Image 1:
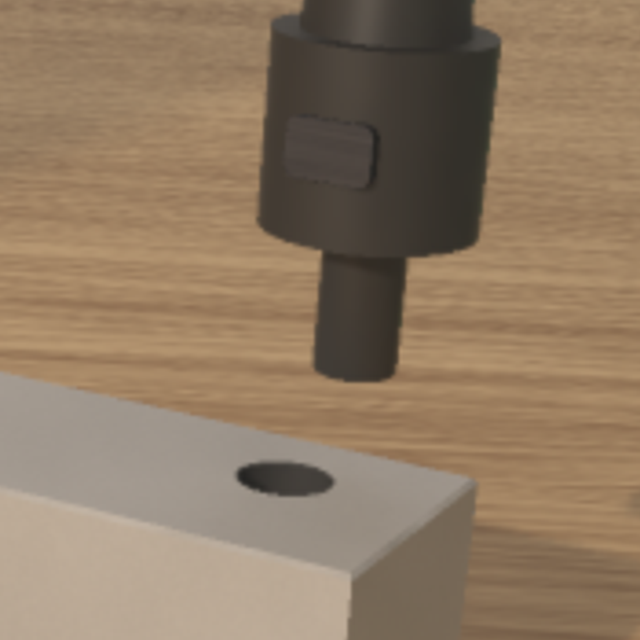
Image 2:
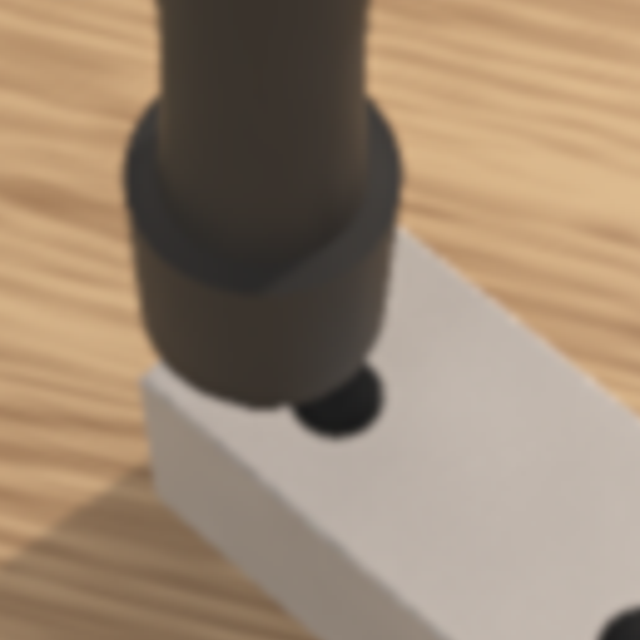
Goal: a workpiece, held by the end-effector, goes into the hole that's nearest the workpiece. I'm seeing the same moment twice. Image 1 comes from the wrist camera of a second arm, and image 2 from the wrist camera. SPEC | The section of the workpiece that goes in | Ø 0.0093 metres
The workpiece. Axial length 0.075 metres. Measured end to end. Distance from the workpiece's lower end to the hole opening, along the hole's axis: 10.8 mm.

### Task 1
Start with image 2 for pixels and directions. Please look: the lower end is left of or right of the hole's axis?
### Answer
left

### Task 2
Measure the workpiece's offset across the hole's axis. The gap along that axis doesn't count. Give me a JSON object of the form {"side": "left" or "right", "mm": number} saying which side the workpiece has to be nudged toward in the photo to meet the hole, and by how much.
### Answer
{"side": "right", "mm": 8}

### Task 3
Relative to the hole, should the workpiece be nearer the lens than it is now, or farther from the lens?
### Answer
Farther
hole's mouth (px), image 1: [285, 478]
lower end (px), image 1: [354, 370]
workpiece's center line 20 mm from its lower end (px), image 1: [371, 185]
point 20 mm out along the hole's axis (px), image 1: [299, 297]
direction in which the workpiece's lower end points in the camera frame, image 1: [-0.05, 0.88, 0.46]
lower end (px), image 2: [262, 374]
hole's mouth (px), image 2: [336, 395]
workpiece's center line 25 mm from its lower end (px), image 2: [262, 241]
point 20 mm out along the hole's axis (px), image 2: [344, 301]
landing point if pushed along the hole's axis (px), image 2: [262, 421]
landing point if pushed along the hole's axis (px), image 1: [345, 465]

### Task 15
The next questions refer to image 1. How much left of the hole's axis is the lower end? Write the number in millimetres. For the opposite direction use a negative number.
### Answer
-6

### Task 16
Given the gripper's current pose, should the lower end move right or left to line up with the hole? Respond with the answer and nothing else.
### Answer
left
